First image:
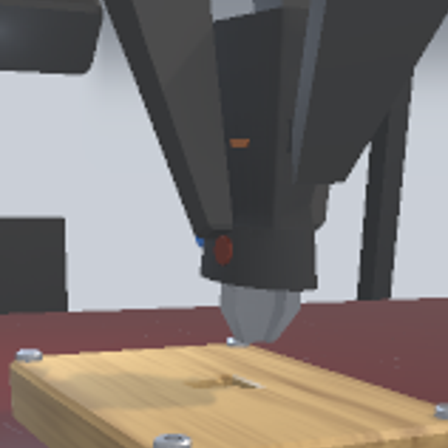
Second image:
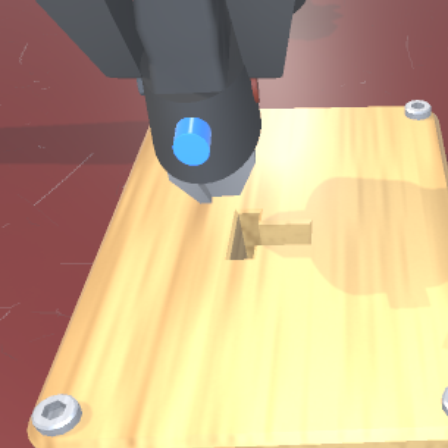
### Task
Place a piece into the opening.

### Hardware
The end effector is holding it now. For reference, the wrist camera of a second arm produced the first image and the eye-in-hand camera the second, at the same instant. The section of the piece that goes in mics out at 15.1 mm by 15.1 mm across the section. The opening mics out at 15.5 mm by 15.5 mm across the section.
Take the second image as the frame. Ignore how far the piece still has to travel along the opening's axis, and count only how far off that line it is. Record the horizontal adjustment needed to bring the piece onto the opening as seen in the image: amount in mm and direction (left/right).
8.2 mm right
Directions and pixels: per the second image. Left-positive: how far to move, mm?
-8.2 mm
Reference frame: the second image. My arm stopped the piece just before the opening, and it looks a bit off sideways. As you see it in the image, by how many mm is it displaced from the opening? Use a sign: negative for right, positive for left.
+8.2 mm
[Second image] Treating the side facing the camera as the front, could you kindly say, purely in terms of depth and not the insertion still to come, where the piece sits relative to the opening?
Behind it
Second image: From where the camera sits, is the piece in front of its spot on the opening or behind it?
behind
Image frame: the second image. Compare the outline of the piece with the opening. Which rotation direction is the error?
Counterclockwise
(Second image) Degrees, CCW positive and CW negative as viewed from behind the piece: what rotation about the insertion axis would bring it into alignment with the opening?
-6°
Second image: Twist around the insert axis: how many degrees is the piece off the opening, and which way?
6°, counterclockwise
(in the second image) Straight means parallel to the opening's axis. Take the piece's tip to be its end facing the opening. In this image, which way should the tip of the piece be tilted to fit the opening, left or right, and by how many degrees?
Right, 2 degrees
